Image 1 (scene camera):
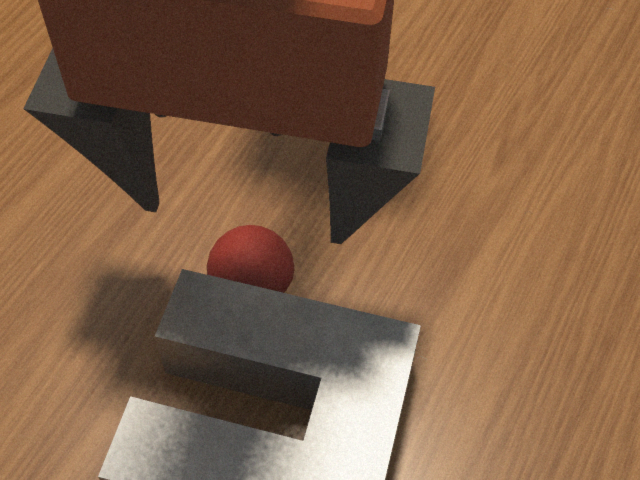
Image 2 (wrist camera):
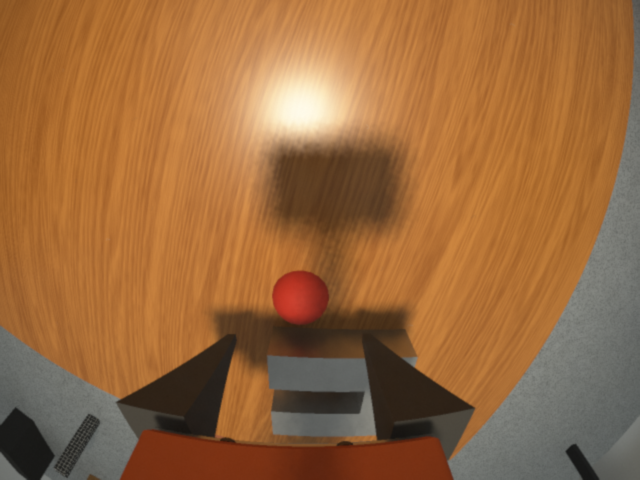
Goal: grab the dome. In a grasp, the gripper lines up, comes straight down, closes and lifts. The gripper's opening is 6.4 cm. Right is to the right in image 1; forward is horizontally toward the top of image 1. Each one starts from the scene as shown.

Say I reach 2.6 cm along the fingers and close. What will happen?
It slips out of the fingers as they lift.

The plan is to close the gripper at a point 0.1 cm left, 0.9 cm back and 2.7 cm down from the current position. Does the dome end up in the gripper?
No

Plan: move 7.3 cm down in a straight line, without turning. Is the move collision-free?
No

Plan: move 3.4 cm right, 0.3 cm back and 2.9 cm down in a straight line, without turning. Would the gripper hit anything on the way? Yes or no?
Yes
